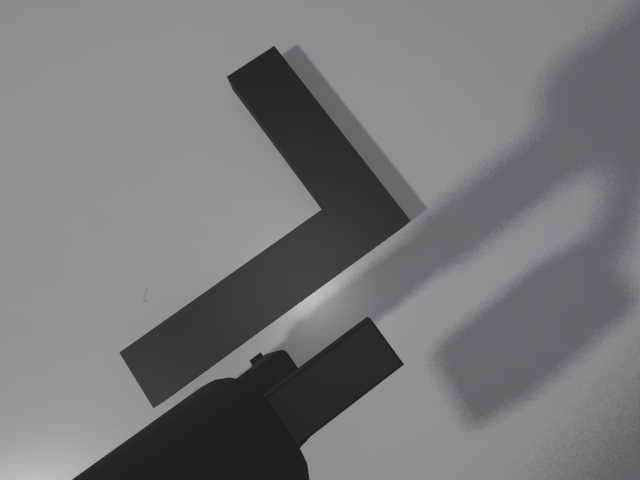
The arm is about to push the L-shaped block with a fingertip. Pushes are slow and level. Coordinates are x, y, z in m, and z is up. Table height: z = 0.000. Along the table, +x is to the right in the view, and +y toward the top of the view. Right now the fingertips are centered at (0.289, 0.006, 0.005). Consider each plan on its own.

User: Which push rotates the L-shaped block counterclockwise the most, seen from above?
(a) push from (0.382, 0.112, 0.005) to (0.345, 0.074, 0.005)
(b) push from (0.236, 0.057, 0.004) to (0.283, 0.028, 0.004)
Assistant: (b)
